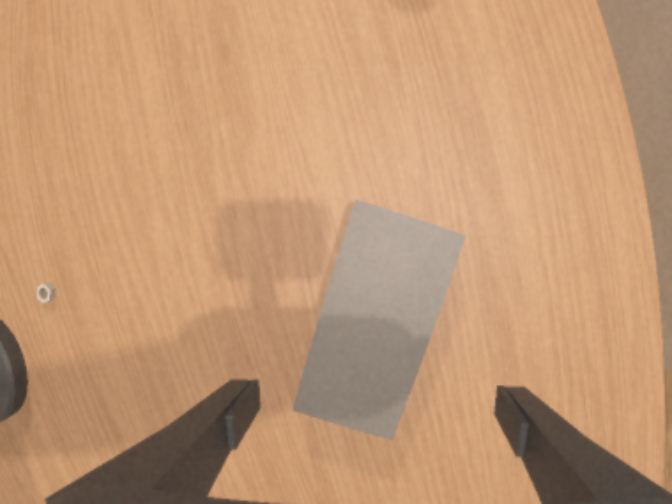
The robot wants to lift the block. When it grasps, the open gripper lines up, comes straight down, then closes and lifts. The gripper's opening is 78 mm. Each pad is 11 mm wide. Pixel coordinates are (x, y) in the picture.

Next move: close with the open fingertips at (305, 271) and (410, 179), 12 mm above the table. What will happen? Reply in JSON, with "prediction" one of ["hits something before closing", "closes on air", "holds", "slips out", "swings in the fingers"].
{"prediction": "slips out"}
